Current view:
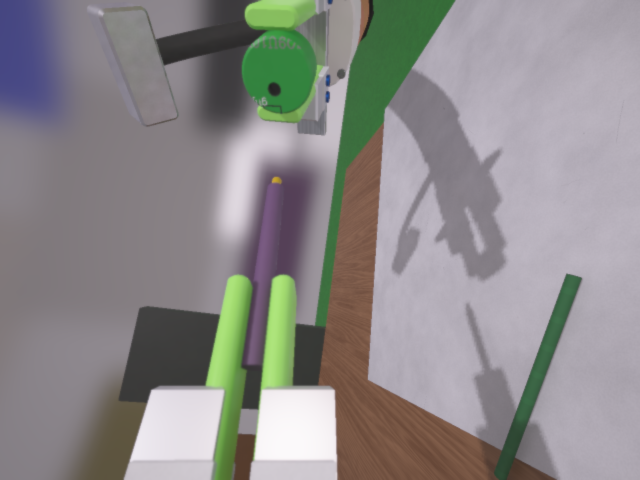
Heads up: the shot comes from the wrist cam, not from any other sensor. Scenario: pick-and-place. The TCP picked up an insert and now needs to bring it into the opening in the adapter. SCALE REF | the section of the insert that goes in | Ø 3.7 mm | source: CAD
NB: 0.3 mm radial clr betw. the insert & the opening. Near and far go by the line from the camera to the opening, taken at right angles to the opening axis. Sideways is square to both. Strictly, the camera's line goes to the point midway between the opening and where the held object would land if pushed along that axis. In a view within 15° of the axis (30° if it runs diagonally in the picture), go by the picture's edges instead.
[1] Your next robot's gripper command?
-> Swing the insert's rear end 8° left and 7° toward the camera, pivoting on its tip. Move the insert 13.6 mm left and 31.8 mm toward the camera. Then guide it straight in.

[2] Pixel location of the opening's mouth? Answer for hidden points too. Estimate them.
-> x=274, y=89

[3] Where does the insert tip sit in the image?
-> x=276, y=180

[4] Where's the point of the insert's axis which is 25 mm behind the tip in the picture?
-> x=271, y=226

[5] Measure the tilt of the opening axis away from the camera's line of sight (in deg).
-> 21°

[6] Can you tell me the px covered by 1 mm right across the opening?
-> 3.1

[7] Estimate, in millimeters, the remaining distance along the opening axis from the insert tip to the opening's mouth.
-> 2.2 mm

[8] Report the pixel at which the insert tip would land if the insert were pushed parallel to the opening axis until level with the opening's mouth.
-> x=277, y=177

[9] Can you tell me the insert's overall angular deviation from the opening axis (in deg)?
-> 11°
